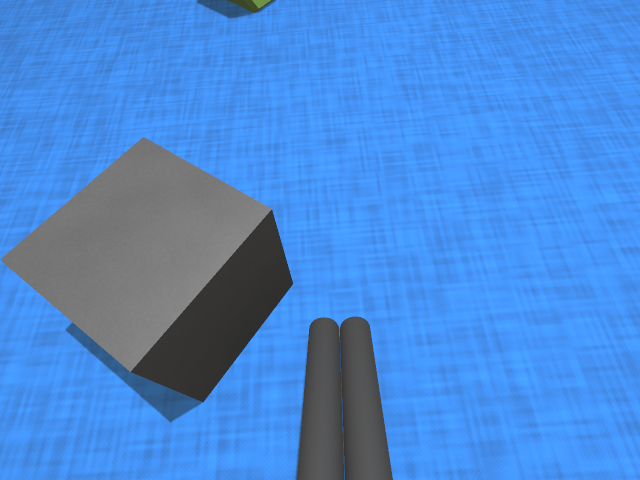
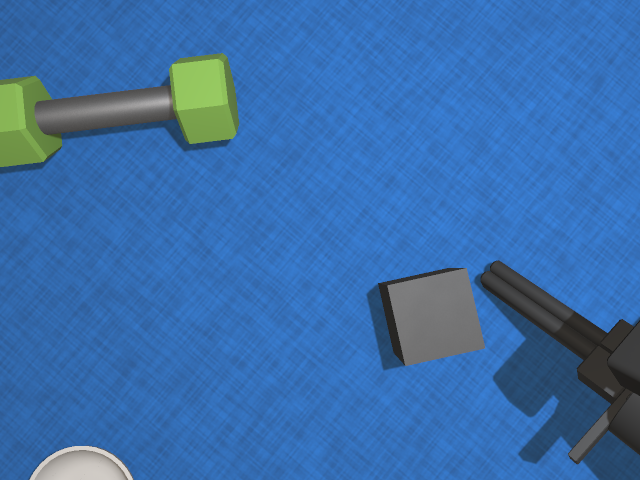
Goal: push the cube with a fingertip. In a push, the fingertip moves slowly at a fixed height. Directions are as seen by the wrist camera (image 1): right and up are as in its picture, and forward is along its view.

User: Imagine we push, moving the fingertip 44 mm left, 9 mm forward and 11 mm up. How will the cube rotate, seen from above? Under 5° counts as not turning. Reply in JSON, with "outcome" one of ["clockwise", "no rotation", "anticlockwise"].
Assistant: {"outcome": "no rotation"}

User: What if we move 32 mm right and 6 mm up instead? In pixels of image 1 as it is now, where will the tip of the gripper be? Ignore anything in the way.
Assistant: [430, 320]

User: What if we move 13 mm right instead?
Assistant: [376, 337]
